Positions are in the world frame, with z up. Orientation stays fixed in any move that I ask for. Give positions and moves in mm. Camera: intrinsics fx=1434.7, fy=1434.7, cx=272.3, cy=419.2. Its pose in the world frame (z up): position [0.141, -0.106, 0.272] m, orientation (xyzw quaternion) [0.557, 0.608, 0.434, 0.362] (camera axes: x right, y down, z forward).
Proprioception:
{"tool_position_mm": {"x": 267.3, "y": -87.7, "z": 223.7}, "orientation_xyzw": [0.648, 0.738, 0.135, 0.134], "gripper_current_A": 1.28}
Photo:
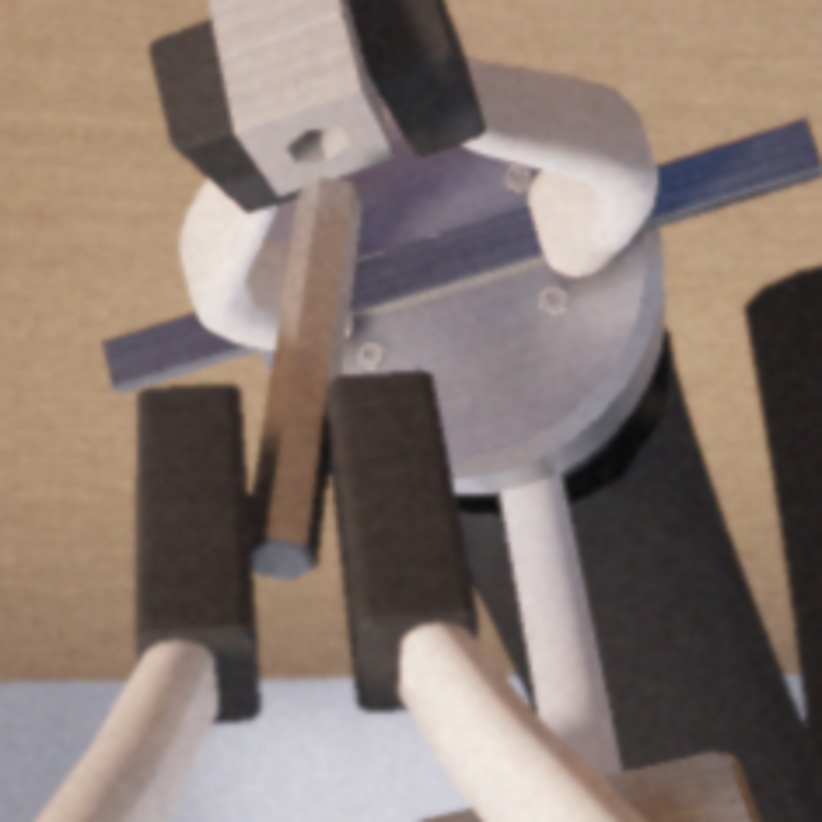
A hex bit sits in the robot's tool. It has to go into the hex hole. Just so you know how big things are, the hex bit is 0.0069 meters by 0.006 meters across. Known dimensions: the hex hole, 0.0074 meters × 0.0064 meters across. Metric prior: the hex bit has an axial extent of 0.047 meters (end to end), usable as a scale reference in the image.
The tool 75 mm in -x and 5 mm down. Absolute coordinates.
{"x": 192.3, "y": -87.7, "z": 218.7}

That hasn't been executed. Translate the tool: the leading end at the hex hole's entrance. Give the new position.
{"x": 266.0, "y": -89.0, "z": 218.2}

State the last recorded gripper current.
1.28 A
